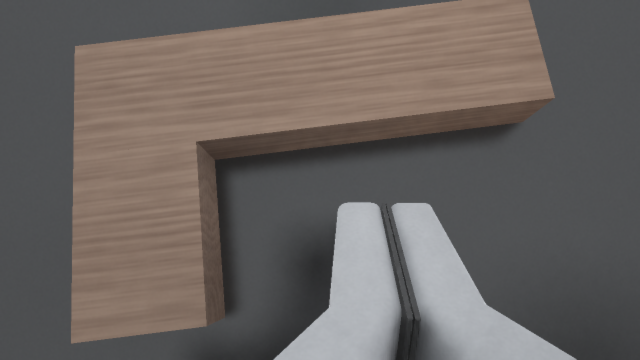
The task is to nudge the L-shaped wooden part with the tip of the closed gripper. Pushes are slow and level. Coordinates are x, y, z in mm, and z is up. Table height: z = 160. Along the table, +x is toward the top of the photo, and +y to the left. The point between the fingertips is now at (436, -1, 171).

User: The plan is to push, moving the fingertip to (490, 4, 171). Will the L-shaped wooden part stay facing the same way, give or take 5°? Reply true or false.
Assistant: false

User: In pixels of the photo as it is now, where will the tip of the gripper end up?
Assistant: (356, 21)

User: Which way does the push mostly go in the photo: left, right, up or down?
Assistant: up

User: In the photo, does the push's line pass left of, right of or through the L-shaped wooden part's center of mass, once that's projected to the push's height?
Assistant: Right of it
